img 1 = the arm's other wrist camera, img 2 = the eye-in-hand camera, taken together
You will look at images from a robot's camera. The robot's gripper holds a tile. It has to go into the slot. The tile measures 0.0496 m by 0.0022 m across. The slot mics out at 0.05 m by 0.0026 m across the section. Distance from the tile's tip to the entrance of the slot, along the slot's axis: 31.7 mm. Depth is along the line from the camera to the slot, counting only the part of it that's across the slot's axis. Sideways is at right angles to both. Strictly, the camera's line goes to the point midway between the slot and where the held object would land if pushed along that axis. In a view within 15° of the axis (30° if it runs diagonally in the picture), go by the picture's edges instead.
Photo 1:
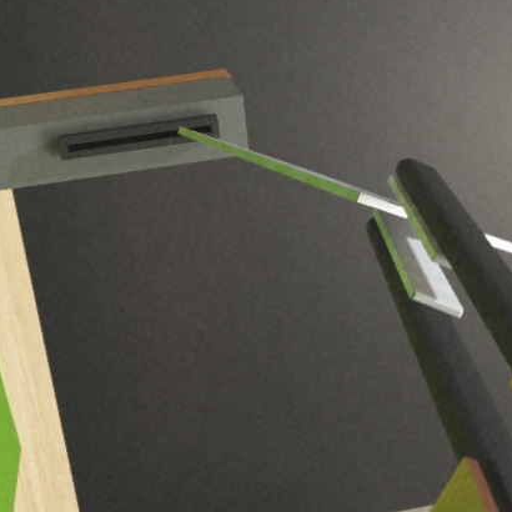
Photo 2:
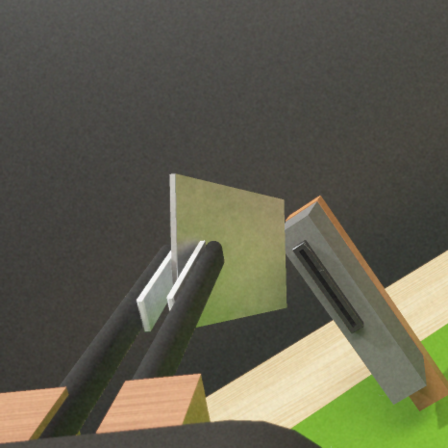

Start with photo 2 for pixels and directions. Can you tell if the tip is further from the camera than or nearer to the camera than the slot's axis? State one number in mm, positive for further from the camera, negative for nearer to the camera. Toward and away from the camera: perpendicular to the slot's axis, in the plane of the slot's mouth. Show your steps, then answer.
Photo 2: tip at (283, 253), slot at (328, 288)
Photo 1: tip at (247, 152), slot at (140, 138)
Let g be the gap along the axis, d the offset away from photo 2's camera, and s the offset to the right in photo 2
s ≈ -27.2 mm
In photo 2 it looks -9.2 mm out along the axis: 0.34 g + 0.93 d + 0.12 s = -9.2
In photo 1 it looks 7.1 mm out along the axis: 0.25 g - 0.79 d + 0.56 s = 7.1
Solving: g = 32.1 mm, d = -18.1 mm
Final answer: -18.1
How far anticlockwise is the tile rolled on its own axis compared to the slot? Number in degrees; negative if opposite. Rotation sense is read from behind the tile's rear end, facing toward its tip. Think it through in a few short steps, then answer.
Across its tip, its midline runs from (281, 199) to (284, 307)
Matched to the slot, that would run from (257, 208) to (309, 300)
So it's rolled about 29° clockwise
Final answer: -29
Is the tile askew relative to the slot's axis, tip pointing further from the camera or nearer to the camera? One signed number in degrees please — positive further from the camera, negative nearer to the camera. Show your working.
Tip at (283, 253)
50 mm back along its center line: (232, 252)
If it were straight, that would be at (259, 289)
The difference has a component of 19.0 px nearer to the camera
At about 2.48 px/mm, that's 19.0 / 2.48 = 7.7 mm
Its rear end leans asin(7.7 / 50) = 9° that way, so its tip points further from the camera
Final answer: 9
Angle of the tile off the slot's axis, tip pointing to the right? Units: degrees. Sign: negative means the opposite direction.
18
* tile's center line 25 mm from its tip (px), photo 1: (288, 168)
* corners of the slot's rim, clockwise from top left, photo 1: (66, 145), (211, 124), (212, 132), (68, 152)
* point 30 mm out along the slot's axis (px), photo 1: (142, 162)
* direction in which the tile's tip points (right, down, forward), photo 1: [-0.46, -0.21, 0.86]
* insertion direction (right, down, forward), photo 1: [-0.14, -0.30, 0.94]
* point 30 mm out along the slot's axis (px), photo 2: (321, 309)
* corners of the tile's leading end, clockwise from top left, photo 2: (279, 200), (284, 199), (287, 307), (282, 307)
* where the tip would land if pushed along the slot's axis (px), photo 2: (294, 236)
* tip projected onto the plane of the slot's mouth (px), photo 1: (233, 128)
